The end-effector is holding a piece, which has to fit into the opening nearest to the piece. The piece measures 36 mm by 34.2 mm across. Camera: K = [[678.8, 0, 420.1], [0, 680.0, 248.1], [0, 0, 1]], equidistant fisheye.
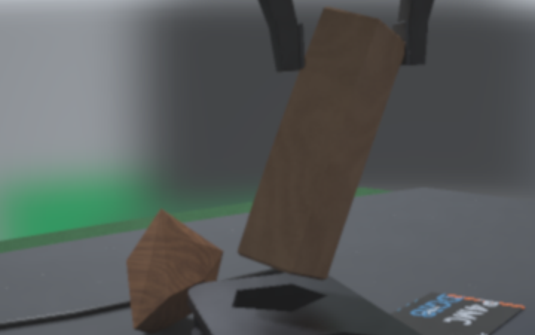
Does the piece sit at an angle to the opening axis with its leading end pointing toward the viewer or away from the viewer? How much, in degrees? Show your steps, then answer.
If it were straight, the piece would be seen about 76° from end-on
It's seen about 85° from end-on
Its upper end leans 85 - 76 = 9° away from the viewer, so its leading end points toward the viewer
So: 9° toward

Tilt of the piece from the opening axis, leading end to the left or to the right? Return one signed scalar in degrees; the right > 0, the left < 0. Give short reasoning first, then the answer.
Leading end at (278, 265)
50 mm back along its center line: (321, 138)
If it were straight, that would be at (275, 131)
The difference has a component of 46.4 px to the right
At about 2.71 px/mm, that's 46.4 / 2.71 = 17.1 mm
Its upper end leans asin(17.1 / 50) = 20° that way, so its leading end points to the left
So: -20

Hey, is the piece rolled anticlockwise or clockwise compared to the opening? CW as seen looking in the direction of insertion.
clockwise

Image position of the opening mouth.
(275, 297)

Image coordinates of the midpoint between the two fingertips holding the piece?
(351, 67)

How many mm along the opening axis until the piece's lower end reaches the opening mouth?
12.3 mm

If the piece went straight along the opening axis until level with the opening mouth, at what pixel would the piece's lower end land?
(279, 297)
